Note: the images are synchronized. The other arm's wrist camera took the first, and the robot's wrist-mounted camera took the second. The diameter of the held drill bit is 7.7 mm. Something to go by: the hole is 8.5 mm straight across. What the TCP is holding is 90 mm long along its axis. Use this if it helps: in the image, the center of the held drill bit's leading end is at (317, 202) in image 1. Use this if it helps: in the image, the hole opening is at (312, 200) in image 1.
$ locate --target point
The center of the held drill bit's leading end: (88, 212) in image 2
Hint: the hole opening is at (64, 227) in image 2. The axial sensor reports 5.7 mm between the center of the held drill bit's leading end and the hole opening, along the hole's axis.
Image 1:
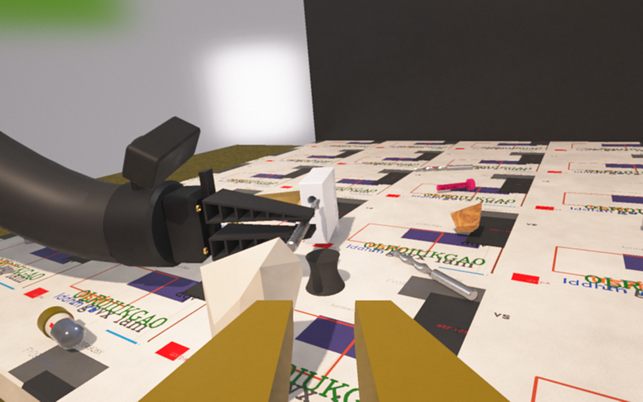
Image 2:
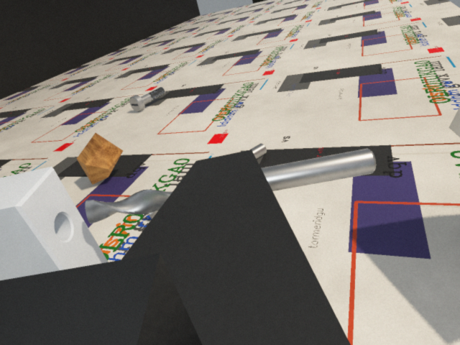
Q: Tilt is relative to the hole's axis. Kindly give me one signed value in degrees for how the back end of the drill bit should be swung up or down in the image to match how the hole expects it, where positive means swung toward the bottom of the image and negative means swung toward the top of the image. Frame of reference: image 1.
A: -1.6°
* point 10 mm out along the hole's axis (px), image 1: (309, 204)
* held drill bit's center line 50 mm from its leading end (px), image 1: (304, 224)
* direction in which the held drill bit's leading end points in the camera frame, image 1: [0.18, -0.32, 0.93]
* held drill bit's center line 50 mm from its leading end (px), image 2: (241, 184)
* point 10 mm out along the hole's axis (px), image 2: (94, 220)
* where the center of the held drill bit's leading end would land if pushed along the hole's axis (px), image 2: (72, 215)
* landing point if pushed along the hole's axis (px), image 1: (319, 200)
